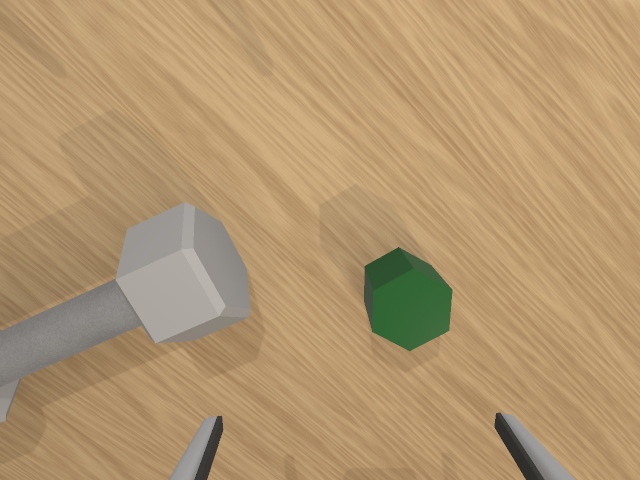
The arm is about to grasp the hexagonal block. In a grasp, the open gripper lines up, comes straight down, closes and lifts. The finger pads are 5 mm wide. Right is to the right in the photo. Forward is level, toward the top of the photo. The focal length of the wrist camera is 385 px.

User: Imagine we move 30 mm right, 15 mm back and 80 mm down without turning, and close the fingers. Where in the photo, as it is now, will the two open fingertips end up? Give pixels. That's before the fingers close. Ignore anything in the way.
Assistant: (326, 330) and (479, 328)

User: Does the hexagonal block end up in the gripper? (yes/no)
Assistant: no

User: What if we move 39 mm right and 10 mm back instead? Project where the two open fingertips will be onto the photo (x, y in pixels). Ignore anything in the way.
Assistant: (365, 450) and (630, 447)

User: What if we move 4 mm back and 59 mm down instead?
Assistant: (257, 330) and (431, 329)

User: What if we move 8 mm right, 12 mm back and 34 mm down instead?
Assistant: (270, 383) and (472, 381)

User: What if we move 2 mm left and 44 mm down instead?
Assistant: (244, 340) and (437, 338)
